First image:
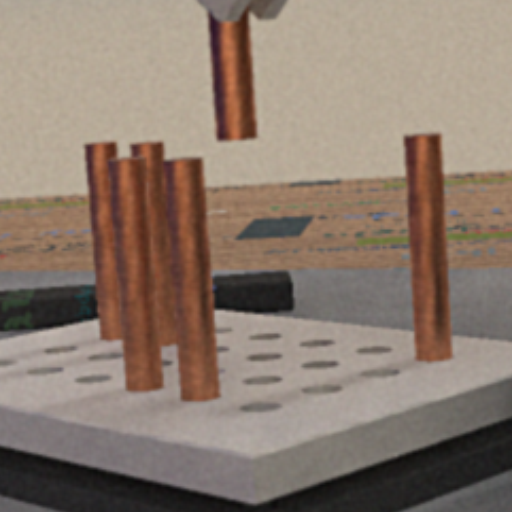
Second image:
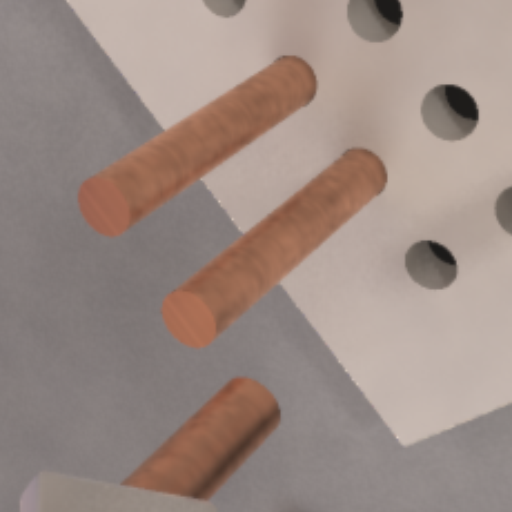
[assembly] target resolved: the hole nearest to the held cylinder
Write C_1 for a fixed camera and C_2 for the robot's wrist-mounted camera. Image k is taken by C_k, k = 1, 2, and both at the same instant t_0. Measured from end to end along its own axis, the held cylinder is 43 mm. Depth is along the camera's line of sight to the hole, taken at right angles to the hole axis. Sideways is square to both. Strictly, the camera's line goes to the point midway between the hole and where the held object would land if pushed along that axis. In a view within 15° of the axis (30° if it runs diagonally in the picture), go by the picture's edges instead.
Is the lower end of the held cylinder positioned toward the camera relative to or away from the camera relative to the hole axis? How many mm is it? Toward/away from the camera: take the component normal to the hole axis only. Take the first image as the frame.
Away, 4.2 mm

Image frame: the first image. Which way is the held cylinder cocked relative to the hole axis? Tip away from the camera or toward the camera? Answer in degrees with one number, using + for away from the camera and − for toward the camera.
0.0
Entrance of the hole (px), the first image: (260, 407)
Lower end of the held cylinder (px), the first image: (237, 139)
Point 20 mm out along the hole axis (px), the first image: (250, 264)
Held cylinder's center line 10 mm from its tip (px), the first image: (231, 65)
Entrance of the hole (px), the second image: (430, 265)
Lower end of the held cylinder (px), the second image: (251, 406)
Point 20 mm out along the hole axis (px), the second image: (346, 354)
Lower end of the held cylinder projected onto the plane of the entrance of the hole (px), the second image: (427, 229)
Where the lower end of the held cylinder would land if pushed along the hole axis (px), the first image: (255, 400)

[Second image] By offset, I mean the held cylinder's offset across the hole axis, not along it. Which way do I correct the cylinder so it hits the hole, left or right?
right

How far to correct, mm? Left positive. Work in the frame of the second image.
-2.9 mm
